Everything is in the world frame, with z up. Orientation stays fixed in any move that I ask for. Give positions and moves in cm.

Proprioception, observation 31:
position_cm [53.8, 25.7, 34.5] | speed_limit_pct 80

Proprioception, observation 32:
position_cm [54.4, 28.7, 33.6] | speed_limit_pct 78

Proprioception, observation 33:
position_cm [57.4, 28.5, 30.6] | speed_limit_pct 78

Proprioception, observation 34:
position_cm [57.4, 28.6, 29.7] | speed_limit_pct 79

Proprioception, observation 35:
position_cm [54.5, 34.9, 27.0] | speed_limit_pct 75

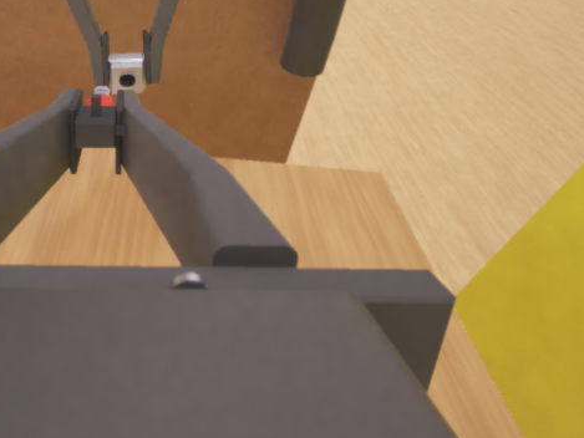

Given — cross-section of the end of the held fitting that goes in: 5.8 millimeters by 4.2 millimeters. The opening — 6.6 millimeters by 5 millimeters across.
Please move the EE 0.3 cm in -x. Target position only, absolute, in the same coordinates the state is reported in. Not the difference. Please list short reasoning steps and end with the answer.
Now at [54.5, 34.9, 27.0]
Move by [-0.3, 0.0, 0.0]
x: 54.5 - 0.3 = 54.2
y: 34.9 + 0.0 = 34.9
z: 27.0 + 0.0 = 27.0
So: [54.2, 34.9, 27.0]

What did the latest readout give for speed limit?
75%

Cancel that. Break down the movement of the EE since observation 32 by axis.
[0.1, 6.2, -6.6]
